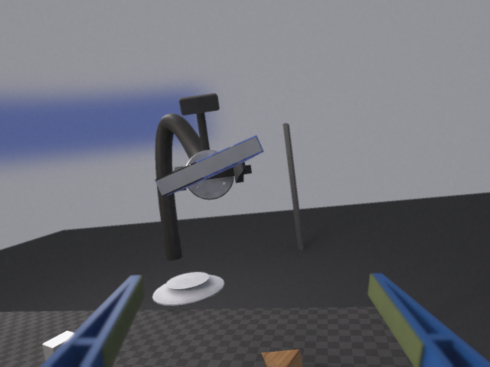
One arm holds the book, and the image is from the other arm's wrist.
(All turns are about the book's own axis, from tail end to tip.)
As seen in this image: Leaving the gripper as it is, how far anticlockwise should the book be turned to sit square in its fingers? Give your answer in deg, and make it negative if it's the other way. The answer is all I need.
-16
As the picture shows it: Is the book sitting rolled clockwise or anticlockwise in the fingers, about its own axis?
anticlockwise
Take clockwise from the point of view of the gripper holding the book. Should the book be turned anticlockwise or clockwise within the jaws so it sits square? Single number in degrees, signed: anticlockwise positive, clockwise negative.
16
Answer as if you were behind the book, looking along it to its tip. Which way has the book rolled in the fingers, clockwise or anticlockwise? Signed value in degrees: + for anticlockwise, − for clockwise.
-16
